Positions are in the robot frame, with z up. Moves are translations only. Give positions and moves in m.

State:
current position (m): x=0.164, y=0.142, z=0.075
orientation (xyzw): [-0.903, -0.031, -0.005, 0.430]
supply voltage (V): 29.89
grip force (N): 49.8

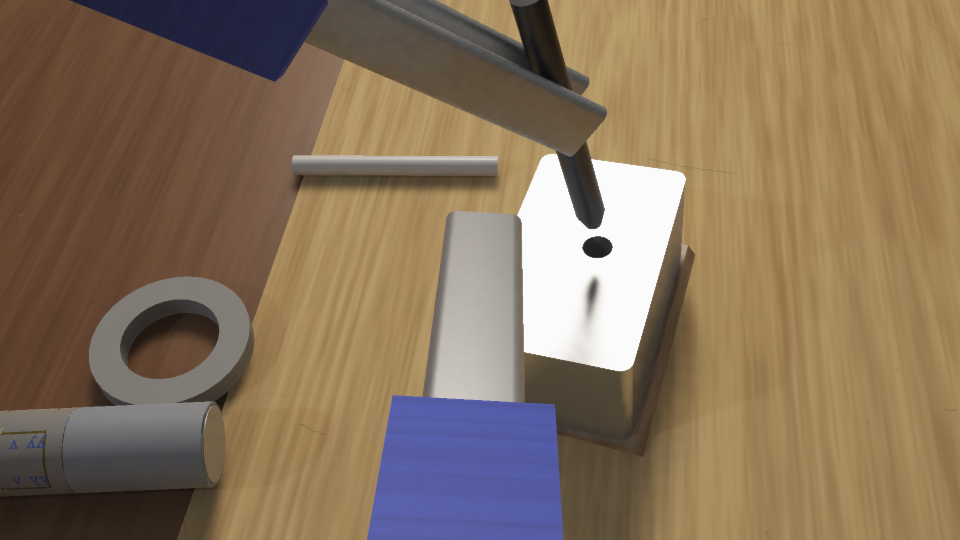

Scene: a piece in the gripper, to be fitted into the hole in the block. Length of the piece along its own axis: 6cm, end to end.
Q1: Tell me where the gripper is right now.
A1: x=0.164, y=0.142, z=0.075
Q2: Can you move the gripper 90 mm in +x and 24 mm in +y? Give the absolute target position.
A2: x=0.254, y=0.166, z=0.075
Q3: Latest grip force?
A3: 49.8 N
